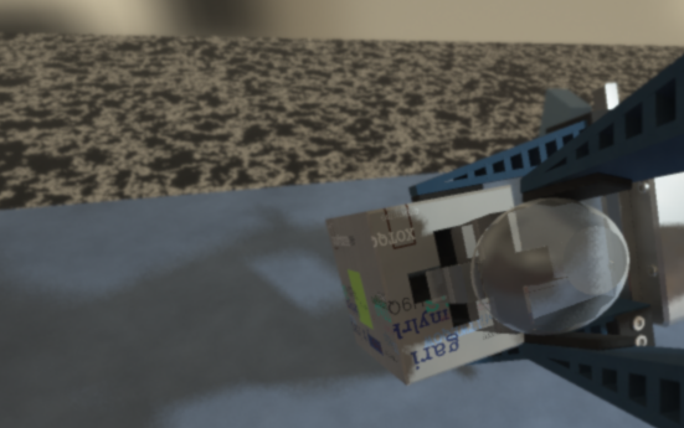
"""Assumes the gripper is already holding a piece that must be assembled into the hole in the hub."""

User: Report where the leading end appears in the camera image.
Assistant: (474, 277)

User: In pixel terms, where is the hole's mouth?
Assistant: (457, 276)

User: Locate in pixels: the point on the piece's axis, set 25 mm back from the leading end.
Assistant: (515, 271)

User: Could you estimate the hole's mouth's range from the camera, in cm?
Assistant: 15.6 cm

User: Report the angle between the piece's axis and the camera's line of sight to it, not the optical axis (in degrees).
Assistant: 25

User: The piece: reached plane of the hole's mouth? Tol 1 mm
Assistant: No

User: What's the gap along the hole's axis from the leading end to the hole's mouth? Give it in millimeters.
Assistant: 8.5 mm

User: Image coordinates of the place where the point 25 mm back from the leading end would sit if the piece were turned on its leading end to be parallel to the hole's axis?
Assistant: (516, 283)

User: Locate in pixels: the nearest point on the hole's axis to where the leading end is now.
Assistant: (468, 278)

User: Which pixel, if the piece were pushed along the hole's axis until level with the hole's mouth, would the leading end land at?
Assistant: (463, 275)

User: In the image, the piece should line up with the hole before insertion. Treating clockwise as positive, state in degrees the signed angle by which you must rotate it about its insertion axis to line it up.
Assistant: -2°

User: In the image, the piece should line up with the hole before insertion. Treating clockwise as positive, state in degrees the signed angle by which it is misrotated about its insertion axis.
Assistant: +2°

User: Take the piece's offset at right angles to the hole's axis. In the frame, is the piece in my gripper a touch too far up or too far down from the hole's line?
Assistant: up

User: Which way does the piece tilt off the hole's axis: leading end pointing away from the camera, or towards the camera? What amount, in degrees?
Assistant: 2° away

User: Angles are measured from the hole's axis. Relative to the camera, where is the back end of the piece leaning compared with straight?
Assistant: Toward the camera

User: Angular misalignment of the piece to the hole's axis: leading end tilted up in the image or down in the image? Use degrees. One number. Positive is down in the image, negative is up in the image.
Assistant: +7

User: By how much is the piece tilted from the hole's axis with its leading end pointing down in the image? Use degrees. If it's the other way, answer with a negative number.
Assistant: +7

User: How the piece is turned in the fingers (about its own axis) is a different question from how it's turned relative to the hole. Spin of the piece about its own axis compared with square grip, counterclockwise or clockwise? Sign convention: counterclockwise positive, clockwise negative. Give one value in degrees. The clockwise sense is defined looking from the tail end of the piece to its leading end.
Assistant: +12

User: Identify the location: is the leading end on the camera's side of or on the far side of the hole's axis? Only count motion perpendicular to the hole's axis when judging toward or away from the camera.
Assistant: Far side

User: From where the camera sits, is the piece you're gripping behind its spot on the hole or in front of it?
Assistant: Behind
